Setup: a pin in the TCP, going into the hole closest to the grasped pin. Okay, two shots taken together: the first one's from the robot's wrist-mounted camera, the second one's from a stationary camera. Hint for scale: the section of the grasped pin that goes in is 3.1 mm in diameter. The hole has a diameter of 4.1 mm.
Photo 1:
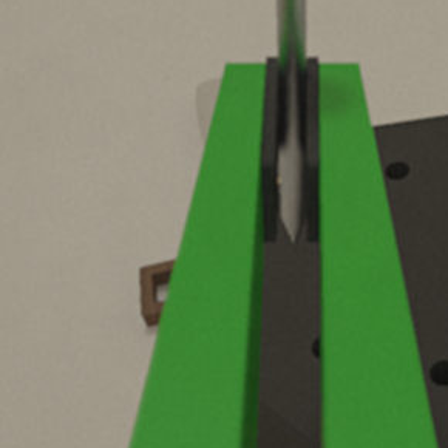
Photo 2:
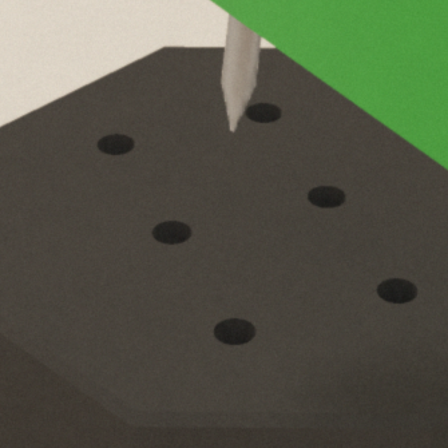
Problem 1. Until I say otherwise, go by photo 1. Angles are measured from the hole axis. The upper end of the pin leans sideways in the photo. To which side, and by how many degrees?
Right, 11°
